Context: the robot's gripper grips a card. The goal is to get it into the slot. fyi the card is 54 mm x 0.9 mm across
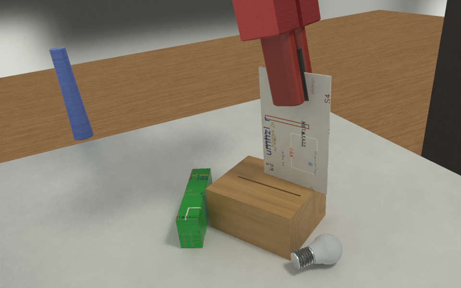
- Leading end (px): (294,183)
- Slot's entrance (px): (267,185)
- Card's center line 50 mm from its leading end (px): (293,122)
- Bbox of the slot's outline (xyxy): [238, 176, 299, 196]
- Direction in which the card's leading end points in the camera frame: [0.09, 0.88, 0.46]
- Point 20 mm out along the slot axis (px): (266,162)
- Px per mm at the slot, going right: 1.3
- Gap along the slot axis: 0 mm
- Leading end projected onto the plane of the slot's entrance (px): (294,183)

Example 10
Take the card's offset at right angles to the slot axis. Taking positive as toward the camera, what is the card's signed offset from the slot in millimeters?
-3 mm

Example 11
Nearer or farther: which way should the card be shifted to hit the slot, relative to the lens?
Nearer

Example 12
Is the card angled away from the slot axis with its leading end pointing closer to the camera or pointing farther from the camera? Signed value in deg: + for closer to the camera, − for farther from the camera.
0.0

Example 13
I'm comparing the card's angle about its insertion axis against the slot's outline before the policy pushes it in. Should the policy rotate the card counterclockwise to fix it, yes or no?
Yes.

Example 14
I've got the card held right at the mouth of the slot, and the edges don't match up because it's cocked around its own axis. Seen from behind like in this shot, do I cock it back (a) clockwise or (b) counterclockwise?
b
